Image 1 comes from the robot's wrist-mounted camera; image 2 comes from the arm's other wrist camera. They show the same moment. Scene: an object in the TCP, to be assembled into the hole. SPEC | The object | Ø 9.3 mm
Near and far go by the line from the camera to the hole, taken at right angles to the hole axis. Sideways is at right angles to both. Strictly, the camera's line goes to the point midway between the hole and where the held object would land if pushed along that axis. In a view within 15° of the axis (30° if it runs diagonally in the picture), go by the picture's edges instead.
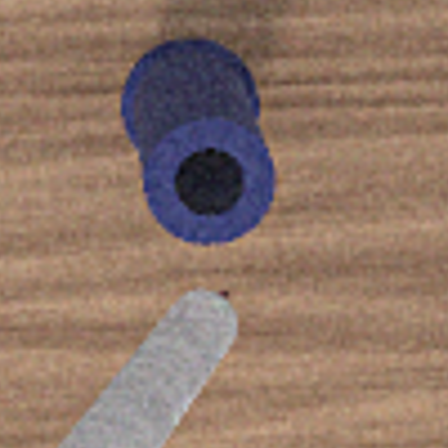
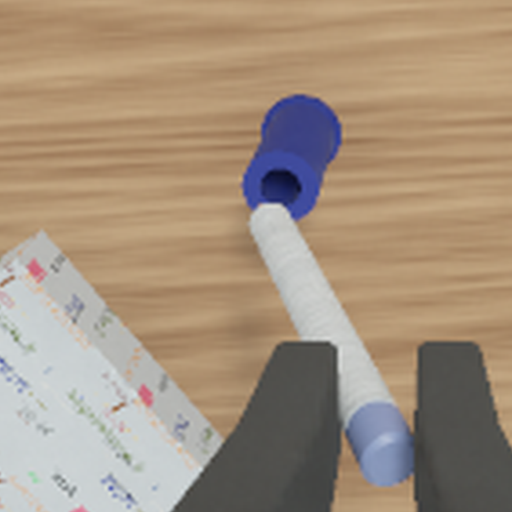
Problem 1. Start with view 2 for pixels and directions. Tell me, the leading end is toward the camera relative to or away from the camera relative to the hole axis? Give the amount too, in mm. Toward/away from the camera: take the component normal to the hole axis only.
toward, 6.3 mm
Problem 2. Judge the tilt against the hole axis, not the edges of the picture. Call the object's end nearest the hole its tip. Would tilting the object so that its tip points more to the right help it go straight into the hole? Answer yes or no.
yes
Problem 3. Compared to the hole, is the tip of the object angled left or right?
Left.
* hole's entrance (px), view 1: [209, 182]
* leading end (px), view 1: [225, 293]
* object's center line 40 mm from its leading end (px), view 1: [141, 405]
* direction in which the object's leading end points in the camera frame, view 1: [0.33, -0.34, 0.88]
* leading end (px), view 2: [260, 204]
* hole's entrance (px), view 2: [280, 187]
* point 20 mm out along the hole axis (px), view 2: [269, 216]
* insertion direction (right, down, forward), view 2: [0.00, -0.37, 0.93]
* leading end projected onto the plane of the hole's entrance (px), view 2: [278, 162]
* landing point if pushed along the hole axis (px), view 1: [209, 225]
